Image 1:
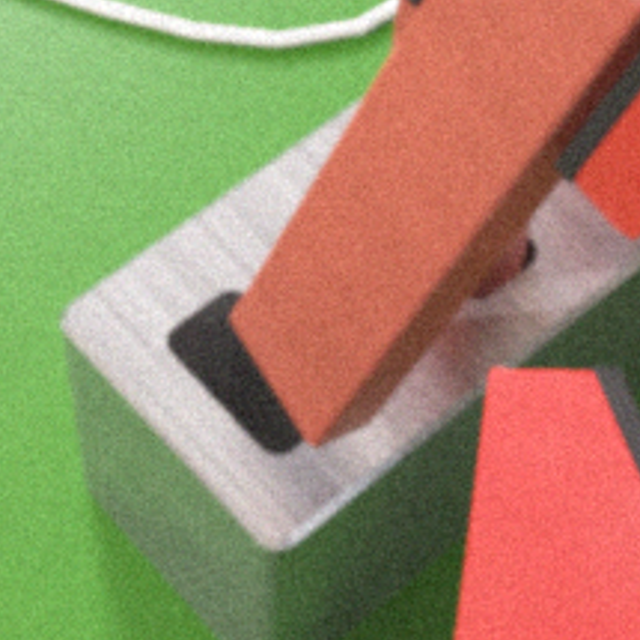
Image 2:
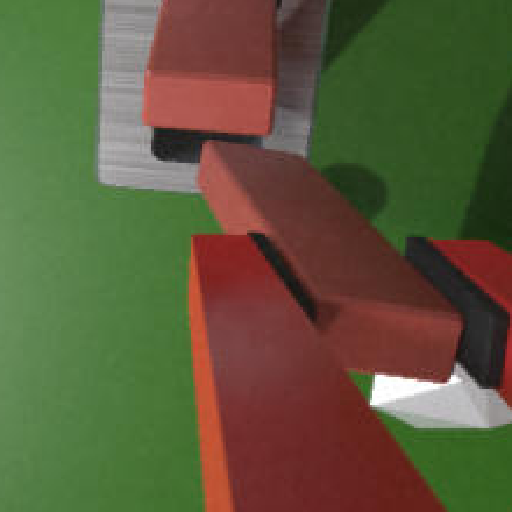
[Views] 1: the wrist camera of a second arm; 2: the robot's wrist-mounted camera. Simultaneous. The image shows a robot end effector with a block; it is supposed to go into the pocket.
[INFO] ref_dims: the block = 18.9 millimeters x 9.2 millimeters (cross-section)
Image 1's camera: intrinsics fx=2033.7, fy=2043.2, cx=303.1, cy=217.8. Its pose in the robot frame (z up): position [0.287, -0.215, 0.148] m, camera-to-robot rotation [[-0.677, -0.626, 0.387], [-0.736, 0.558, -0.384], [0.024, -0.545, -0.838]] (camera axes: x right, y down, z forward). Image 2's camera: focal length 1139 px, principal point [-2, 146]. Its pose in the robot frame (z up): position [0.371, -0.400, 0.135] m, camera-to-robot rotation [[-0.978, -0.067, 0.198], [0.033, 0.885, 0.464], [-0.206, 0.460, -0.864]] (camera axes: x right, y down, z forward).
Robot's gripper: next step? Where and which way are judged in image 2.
Tilt the block's rear end 11° to the left and 14° further from the camera, pivoting on its tip. Turn it 8° anticlockwise, as seen from its rear end. Move the block 8.0 mm to the left. Then push it straight in.

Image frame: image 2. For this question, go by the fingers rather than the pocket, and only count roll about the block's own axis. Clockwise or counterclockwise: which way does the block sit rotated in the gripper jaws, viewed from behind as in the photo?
Clockwise
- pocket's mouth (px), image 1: [254, 370]
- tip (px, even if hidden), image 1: [299, 371]
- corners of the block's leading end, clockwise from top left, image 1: [233, 321], [286, 299], [365, 421], [312, 446]
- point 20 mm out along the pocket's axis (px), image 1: [255, 285]
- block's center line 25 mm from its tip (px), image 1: [377, 258]
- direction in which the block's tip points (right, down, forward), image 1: [-0.33, 0.53, 0.78]
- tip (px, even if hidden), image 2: [248, 169]
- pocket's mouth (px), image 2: [208, 137]
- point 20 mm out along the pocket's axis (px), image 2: [203, 186]
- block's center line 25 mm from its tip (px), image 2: [278, 207]
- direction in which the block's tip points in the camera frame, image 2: [0.02, -0.23, 0.97]
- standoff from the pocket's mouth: 11.3 mm
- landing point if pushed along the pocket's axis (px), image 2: [249, 141]
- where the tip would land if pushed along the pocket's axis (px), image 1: [296, 416]

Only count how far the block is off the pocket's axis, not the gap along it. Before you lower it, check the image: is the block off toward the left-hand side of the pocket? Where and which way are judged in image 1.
No
